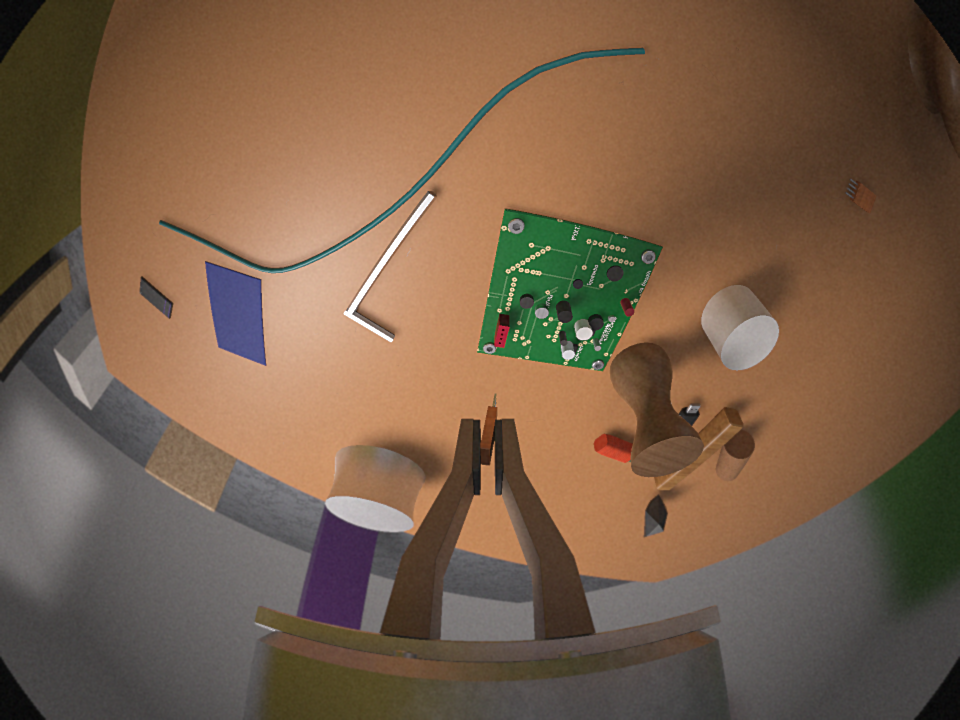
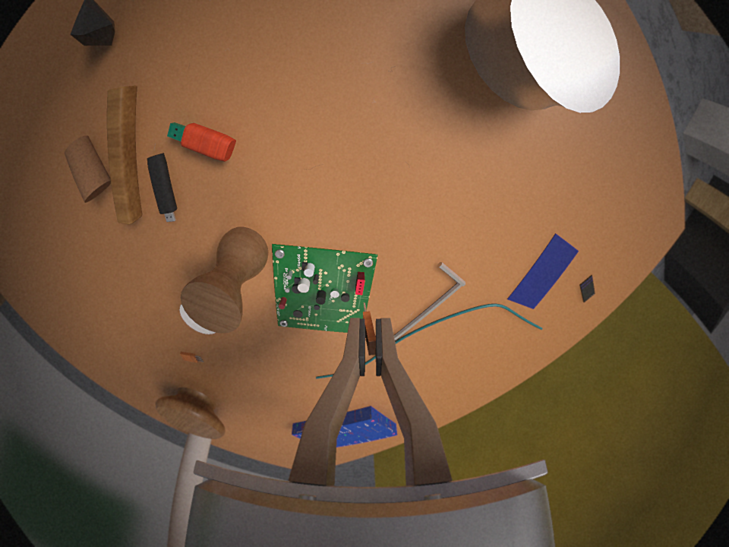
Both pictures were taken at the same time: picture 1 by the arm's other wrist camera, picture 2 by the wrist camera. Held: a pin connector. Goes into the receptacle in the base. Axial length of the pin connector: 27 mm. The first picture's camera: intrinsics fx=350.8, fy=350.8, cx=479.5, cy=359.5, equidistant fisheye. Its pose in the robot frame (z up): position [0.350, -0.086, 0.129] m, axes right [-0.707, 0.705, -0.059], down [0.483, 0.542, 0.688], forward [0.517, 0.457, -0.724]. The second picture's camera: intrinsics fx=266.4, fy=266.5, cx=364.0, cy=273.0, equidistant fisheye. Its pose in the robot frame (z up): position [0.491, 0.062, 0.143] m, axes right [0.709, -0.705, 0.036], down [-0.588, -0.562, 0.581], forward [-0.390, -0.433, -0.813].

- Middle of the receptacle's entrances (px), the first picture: (501, 336)
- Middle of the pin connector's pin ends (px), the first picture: (495, 400)
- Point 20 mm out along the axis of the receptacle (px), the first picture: (501, 369)
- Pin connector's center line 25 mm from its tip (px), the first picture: (485, 453)
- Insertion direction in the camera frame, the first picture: [0.06, -0.69, 0.72]
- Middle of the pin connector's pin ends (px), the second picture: (364, 308)
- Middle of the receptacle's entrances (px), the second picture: (360, 287)
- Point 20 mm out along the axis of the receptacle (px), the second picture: (360, 309)
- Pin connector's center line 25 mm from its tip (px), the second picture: (371, 345)
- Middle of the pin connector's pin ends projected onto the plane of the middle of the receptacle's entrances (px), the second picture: (362, 276)
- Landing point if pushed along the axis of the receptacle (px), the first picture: (497, 351)

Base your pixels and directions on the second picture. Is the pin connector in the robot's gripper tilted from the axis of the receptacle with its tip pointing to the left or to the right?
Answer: Left

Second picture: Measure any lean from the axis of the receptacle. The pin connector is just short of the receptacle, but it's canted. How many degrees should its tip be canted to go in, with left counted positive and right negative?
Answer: -6°

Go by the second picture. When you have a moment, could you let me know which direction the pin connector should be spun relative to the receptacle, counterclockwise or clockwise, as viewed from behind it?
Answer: Clockwise

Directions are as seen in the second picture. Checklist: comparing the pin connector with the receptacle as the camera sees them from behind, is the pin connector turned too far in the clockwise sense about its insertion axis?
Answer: No

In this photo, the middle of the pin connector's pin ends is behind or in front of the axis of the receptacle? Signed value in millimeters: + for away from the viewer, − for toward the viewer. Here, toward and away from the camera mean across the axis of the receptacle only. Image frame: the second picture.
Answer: -8.8

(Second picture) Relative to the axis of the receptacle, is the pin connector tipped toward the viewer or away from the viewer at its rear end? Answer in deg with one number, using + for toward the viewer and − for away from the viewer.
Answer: -2
